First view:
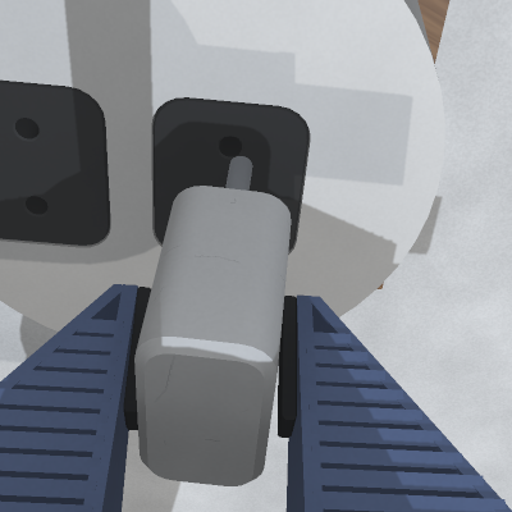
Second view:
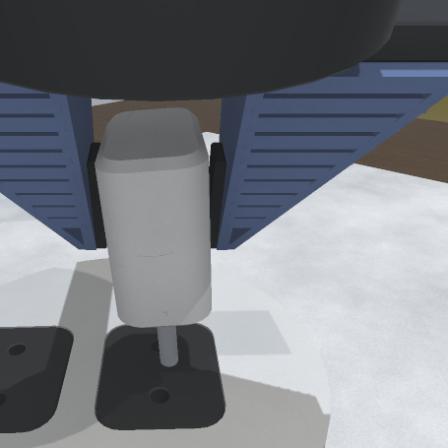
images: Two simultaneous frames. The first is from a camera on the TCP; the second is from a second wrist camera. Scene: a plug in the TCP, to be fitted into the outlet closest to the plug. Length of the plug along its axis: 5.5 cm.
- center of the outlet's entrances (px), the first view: (227, 186)
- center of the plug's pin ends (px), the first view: (238, 202)
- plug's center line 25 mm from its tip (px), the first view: (224, 288)
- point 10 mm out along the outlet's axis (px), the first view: (224, 214)
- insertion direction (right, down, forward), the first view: [0.02, -0.67, 0.74]
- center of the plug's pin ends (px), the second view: (168, 335)
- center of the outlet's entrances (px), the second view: (159, 368)
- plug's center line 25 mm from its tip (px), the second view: (161, 255)
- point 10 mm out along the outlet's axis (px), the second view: (158, 338)
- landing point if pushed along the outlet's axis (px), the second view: (169, 361)
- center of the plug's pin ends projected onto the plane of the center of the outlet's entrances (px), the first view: (241, 177)

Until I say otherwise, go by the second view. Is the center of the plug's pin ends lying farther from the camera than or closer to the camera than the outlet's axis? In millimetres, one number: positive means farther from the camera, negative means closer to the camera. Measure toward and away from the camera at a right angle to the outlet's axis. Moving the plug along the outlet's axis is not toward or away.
3

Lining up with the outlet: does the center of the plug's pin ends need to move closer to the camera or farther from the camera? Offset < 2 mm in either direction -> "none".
closer

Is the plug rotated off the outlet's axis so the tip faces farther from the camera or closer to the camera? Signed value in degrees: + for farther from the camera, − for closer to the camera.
4

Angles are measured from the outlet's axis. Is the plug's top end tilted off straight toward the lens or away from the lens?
Toward the lens, 4 degrees.

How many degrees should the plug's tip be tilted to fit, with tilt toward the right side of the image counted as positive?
-3°

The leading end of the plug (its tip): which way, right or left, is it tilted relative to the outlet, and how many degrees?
Right, 3°

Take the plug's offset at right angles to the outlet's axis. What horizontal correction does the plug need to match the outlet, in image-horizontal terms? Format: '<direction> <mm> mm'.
left 3 mm

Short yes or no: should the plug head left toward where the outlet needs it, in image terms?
Yes
